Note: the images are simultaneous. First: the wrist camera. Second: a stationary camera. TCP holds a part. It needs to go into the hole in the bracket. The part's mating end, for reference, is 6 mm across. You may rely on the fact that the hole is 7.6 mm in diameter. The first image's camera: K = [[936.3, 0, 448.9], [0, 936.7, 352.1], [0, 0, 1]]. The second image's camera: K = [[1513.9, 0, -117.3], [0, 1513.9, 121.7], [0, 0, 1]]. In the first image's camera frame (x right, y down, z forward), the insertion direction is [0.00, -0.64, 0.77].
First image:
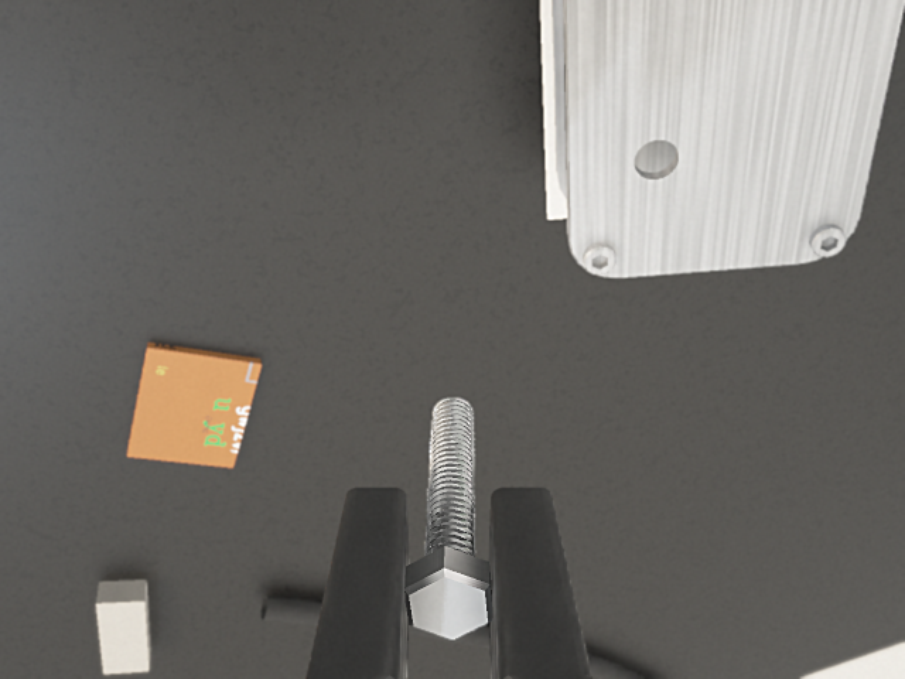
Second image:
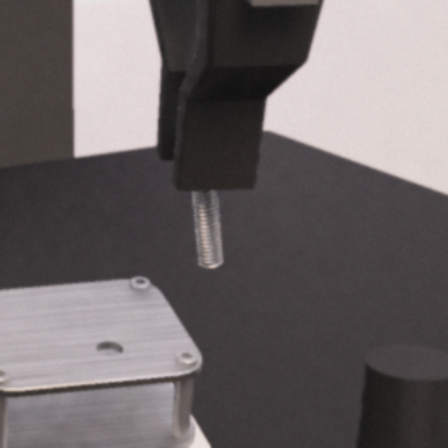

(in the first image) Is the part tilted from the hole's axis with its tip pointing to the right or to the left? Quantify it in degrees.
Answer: 1 deg left
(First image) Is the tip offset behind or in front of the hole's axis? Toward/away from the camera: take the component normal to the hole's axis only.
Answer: behind
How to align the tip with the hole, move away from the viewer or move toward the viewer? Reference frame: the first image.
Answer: toward
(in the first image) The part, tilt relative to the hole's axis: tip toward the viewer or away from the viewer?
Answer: away
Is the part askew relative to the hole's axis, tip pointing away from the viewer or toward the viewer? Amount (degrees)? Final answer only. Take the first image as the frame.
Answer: 9 deg away
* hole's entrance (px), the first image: (656, 160)
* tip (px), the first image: (453, 413)
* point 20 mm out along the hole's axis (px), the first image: (678, 222)
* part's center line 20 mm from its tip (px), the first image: (451, 503)
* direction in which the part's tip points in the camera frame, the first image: [0.02, -0.51, 0.86]
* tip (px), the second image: (210, 262)
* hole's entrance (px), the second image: (109, 348)
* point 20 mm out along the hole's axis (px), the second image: (113, 286)
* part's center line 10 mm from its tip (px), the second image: (207, 227)
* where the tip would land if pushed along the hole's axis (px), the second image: (196, 419)
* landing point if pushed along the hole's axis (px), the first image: (452, 237)
